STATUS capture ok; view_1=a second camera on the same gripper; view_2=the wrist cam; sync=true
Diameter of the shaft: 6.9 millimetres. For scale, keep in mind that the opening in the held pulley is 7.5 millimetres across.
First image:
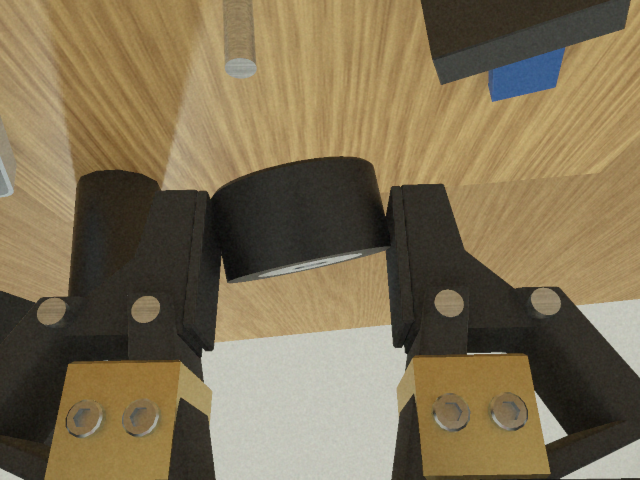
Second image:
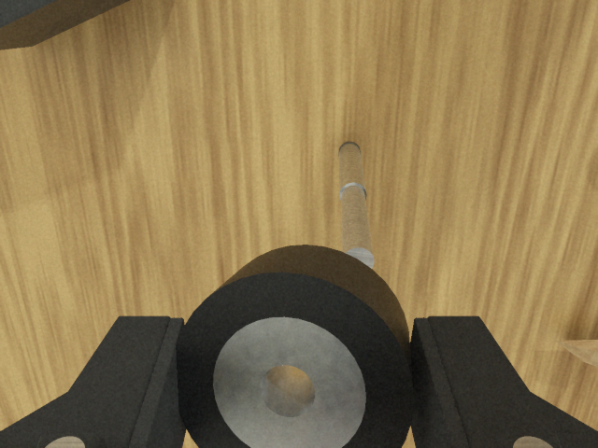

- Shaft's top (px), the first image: (240, 68)
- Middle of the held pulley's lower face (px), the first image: (292, 182)
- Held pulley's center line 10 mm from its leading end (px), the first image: (302, 231)
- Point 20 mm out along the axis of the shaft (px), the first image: (244, 150)
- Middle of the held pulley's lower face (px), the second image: (309, 339)
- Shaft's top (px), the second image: (358, 261)
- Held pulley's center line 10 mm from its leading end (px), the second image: (297, 367)
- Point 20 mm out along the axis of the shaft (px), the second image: (362, 313)
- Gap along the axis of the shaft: 28 mm
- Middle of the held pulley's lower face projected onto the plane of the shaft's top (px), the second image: (316, 260)
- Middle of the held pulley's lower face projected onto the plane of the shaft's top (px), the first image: (283, 64)

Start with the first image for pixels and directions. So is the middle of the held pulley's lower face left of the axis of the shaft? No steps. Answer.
No

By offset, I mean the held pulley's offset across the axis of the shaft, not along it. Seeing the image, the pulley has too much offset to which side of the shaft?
The right

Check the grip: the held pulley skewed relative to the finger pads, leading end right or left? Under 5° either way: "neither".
Left

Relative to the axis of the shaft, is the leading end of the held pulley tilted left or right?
Left

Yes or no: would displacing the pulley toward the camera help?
No

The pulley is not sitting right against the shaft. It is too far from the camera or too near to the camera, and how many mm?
Too near to the camera, by 1 mm.

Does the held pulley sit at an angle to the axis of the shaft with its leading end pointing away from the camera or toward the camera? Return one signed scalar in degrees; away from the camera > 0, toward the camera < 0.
-12.6

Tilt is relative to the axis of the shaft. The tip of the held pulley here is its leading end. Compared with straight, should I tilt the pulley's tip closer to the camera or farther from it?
Farther from the camera.
